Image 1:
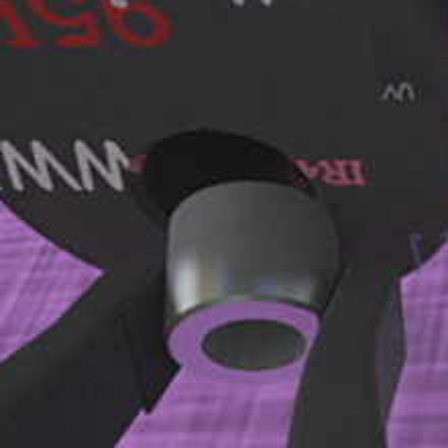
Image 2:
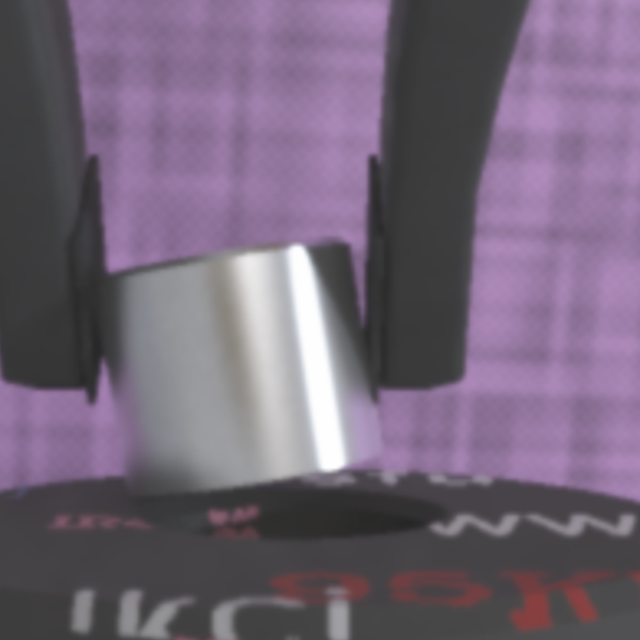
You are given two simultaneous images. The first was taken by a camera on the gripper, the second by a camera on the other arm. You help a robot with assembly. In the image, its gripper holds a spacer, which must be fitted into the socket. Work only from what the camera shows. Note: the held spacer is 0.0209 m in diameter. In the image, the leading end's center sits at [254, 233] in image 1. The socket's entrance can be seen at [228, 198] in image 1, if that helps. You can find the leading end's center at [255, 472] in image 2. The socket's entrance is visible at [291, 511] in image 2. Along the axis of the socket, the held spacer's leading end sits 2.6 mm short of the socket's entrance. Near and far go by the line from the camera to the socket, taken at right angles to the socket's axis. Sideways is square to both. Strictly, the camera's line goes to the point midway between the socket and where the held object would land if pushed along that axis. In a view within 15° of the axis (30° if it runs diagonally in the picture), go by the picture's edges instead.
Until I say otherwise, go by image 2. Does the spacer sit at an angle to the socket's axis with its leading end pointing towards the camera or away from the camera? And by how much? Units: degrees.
3° towards

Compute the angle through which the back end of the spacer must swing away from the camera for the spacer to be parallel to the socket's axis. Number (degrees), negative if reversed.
-3

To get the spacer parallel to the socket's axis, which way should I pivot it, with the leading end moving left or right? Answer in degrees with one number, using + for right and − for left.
-9

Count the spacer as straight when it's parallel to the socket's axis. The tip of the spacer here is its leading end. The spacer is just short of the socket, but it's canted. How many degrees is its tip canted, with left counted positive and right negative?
-9°

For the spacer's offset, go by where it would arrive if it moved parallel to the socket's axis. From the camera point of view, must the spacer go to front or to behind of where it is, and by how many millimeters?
To front, 4 mm

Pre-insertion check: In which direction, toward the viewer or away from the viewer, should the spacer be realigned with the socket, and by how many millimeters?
Toward the viewer, 4 mm

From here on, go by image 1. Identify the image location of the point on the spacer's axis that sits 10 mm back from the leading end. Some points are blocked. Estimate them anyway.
[254, 296]

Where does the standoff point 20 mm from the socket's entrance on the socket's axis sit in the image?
[196, 325]

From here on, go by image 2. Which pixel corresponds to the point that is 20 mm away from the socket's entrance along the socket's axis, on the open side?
[291, 255]

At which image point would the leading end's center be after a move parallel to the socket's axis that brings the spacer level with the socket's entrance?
[255, 504]

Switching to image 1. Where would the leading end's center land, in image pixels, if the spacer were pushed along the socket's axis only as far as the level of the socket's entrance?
[258, 217]
